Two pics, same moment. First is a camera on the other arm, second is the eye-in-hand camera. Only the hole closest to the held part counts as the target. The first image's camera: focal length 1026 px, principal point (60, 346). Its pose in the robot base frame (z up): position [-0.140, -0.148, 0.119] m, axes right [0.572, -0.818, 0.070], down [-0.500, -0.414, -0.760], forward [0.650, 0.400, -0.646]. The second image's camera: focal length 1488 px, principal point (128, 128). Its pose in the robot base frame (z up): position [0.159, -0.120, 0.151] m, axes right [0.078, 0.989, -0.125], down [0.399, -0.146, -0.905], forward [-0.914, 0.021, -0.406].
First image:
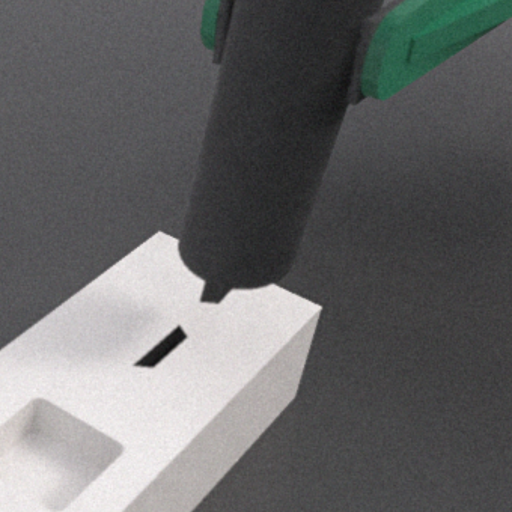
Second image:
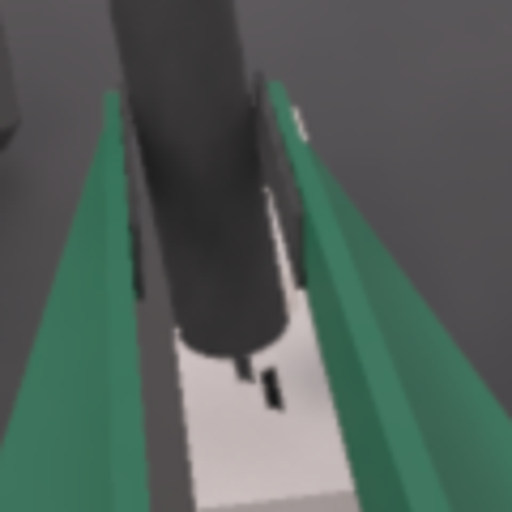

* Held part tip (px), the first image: (226, 285)
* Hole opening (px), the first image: (163, 348)
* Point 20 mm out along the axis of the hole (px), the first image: (183, 238)
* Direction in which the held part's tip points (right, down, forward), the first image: [-0.11, 0.72, 0.69]
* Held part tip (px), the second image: (240, 363)
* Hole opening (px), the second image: (271, 388)
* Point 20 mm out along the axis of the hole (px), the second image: (259, 275)
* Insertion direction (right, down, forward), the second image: [0.13, 0.91, 0.41]
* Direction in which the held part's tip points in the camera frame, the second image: [0.19, 0.90, 0.39]
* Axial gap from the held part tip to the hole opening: 10.1 mm
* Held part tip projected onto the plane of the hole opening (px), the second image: (247, 420)
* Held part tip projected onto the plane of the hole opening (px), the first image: (214, 338)
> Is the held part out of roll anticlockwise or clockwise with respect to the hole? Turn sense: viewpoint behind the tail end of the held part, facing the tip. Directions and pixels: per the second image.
Anticlockwise
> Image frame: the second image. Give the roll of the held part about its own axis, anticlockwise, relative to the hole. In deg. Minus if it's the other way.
4
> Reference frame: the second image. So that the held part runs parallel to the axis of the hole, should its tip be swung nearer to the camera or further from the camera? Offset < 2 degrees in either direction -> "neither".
neither
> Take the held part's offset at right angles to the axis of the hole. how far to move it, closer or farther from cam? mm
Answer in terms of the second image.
farther, 7.6 mm
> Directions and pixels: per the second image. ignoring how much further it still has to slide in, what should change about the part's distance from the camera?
make it farther
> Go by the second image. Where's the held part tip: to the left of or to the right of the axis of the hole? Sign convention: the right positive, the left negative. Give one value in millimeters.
-4.1
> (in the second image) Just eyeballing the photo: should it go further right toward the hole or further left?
It should go further right.
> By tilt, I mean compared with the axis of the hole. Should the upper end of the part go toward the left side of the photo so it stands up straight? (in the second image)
No
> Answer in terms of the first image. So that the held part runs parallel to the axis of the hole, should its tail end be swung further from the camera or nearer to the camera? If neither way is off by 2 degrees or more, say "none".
Further
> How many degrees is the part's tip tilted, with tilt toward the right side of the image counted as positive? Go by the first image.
-3°
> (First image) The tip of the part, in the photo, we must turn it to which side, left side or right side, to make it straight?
right
